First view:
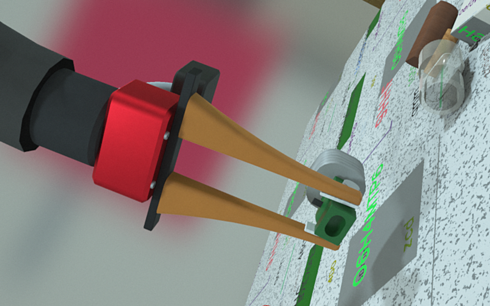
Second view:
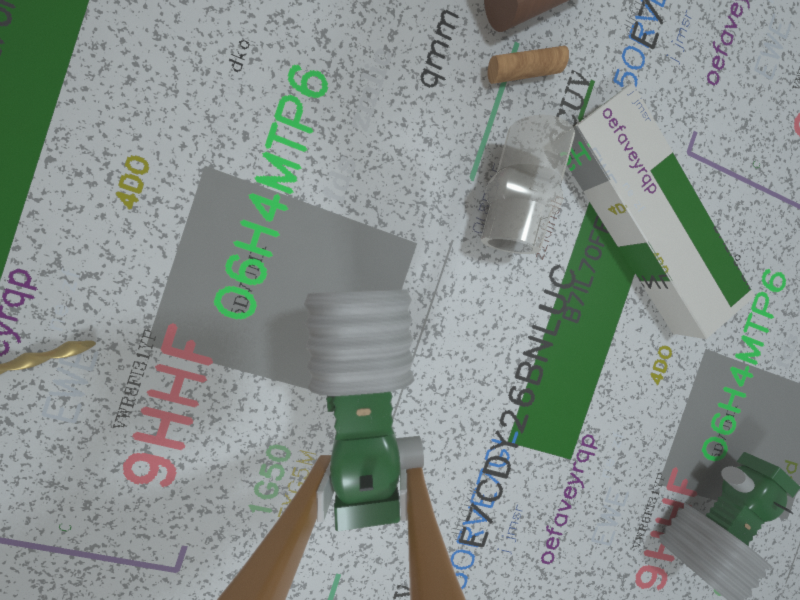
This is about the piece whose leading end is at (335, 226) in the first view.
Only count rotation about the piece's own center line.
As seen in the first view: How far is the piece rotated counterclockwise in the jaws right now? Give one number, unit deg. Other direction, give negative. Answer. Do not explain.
-8
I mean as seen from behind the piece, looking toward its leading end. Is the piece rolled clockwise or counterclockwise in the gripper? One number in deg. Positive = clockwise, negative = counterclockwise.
-8
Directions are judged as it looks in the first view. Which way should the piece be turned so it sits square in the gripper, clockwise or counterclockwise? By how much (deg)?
counterclockwise, 8°
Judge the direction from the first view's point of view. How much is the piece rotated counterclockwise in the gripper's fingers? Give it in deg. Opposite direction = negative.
-8
